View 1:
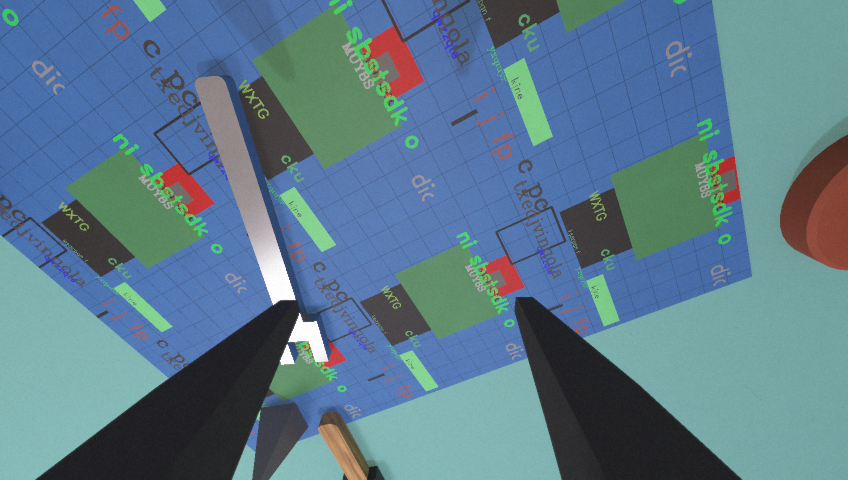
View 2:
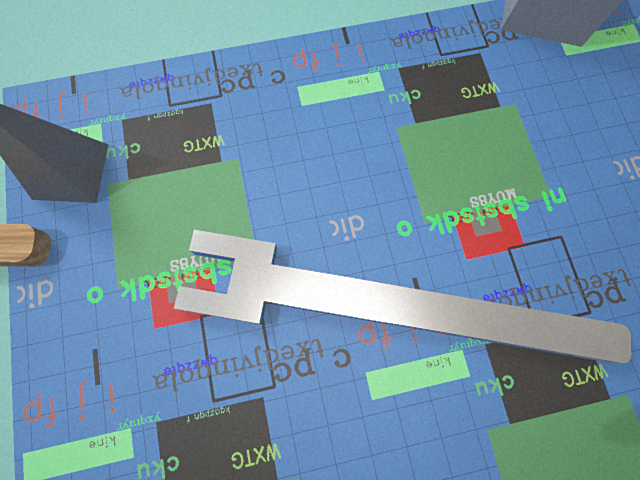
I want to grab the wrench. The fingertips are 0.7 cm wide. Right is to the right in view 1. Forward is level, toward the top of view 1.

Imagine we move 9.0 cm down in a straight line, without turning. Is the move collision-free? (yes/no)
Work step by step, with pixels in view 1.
Path of the gripper's tip: (406, 304) to (414, 215)
Height above the table: 10.2 cm to 1.1 cm
Nothing is in the way.
Answer: yes
